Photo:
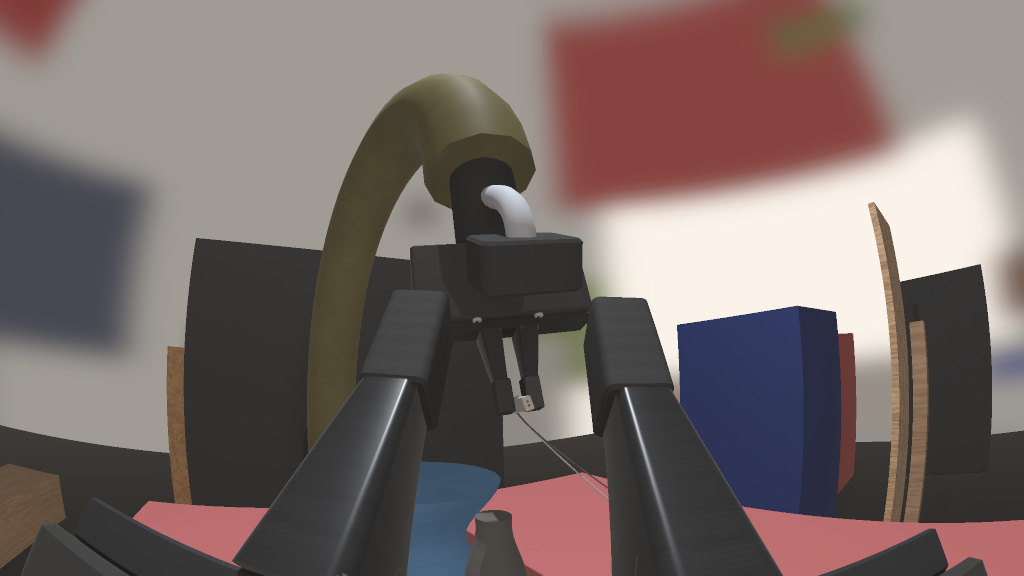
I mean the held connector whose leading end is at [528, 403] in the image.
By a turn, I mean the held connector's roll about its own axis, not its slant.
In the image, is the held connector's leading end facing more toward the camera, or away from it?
toward

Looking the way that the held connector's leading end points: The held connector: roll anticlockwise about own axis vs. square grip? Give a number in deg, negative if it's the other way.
-13

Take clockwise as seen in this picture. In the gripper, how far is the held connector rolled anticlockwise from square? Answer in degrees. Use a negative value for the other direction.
13
